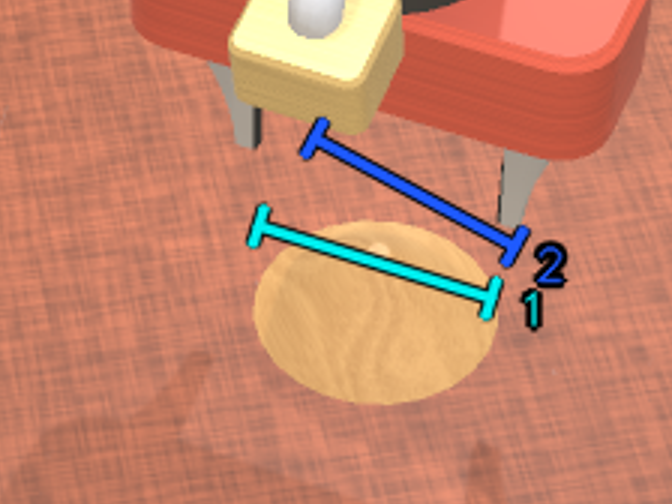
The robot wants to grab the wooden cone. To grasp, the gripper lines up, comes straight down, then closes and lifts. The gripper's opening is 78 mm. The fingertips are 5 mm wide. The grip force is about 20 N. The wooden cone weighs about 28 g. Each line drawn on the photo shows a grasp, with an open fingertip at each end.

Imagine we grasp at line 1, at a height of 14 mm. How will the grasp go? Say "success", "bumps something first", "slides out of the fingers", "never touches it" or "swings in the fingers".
slides out of the fingers
